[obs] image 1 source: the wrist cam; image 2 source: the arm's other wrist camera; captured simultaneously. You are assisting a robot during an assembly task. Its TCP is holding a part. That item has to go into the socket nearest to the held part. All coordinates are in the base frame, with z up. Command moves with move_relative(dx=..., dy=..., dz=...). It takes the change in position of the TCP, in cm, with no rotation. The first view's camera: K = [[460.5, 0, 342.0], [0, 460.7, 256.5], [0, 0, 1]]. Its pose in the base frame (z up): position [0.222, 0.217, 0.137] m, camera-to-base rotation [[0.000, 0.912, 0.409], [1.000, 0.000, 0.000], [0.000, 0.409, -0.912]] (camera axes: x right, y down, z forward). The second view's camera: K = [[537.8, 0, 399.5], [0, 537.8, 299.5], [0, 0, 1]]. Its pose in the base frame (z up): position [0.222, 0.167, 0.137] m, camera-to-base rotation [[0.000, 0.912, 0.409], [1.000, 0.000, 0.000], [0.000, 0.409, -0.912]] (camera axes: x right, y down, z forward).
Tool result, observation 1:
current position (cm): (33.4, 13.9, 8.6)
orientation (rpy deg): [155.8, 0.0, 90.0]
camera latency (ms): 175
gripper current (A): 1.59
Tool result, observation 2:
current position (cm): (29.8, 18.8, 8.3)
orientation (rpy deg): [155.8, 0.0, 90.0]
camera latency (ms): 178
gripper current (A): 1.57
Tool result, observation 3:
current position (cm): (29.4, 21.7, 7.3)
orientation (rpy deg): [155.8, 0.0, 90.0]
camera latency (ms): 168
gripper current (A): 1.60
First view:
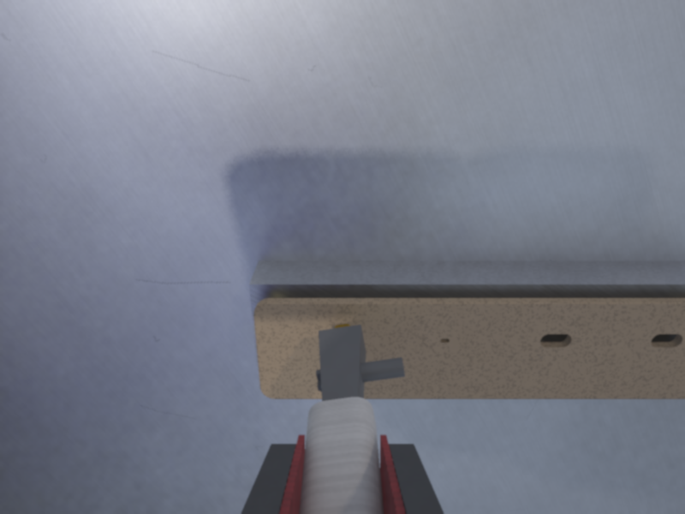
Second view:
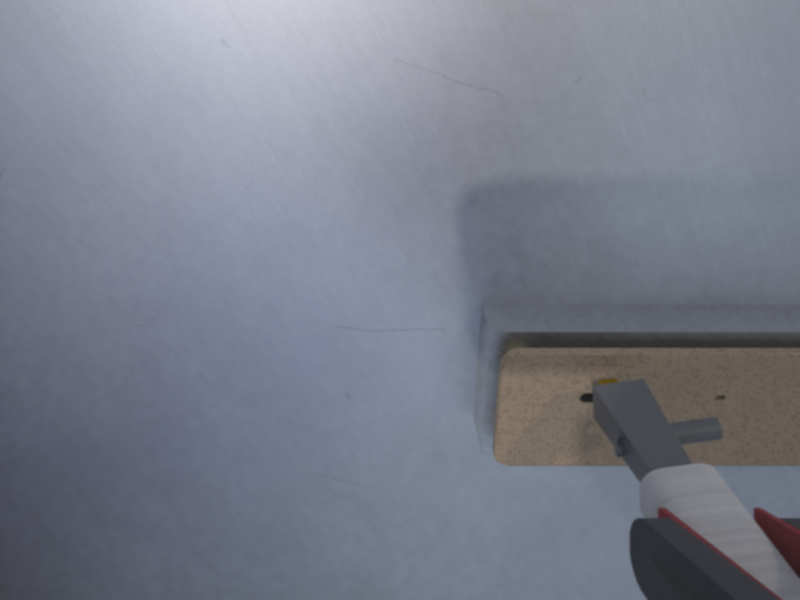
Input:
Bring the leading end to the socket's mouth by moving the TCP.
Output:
move_relative(dx=0.6, dy=-0.2, dz=-0.2)
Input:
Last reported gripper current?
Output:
1.60 A
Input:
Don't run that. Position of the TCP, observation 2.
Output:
(29.8, 18.8, 8.3)
